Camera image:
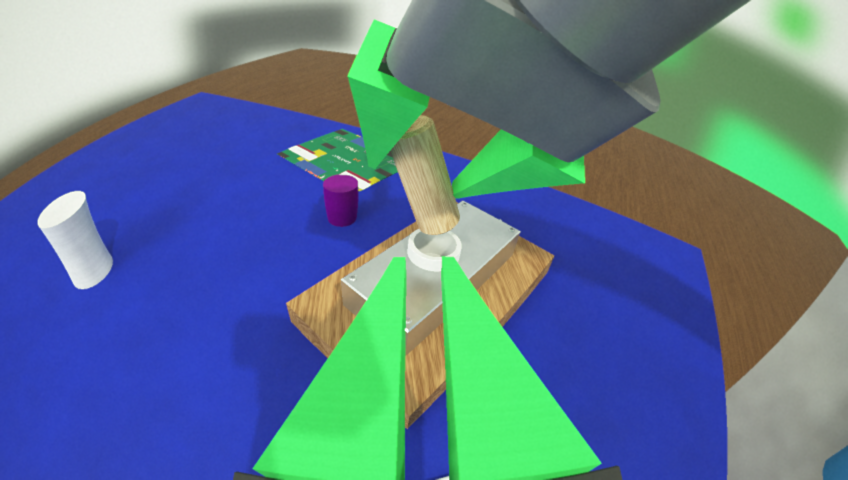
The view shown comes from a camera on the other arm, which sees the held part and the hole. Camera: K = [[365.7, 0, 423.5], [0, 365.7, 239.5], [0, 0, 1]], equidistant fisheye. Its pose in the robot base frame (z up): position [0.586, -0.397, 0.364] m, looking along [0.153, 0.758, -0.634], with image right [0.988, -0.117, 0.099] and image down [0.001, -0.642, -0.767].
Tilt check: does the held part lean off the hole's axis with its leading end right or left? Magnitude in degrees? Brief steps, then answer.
Leading end at [439, 222]
50 mm back along its center line: [417, 152]
If it were straight, that would be at [451, 149]
The difference has a component of 33.2 px left
At about 1.84 px/mm, that's 33.2 / 1.84 = 18.0 mm
Its top leans asin(18.0 / 50) = 21° that way, so its leading end points right
=> Right, 21°
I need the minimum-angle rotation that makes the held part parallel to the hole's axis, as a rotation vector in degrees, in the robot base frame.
[2, 21, 0]
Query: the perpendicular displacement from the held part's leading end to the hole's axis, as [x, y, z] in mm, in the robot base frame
[-0.1, 3.4, 0.0]
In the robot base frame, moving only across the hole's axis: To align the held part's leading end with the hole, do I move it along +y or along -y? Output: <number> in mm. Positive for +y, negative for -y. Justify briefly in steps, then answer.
Move right ≈ -0.9 mm, along [0.97, -0.24, 0.00]
Move farther from the camera ≈ 3.3 mm, along [0.24, 0.97, 0.00]
y: -0.9 × -0.24 + 3.3 × 0.97 = 3.4 mm
=> 3.4
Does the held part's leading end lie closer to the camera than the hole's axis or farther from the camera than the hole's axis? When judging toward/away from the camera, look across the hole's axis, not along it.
Closer
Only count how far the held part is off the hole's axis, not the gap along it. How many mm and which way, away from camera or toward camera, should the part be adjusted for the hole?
3.3 mm away from the camera.
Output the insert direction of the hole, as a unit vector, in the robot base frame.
[0.00, 0.00, -1.00]
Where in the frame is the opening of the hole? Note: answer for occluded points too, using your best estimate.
[435, 242]
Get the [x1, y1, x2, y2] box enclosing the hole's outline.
[413, 229, 456, 257]
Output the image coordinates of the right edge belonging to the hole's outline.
[456, 245]
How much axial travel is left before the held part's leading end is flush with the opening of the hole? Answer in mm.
18.8 mm
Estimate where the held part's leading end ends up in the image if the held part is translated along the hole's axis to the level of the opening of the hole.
[436, 245]
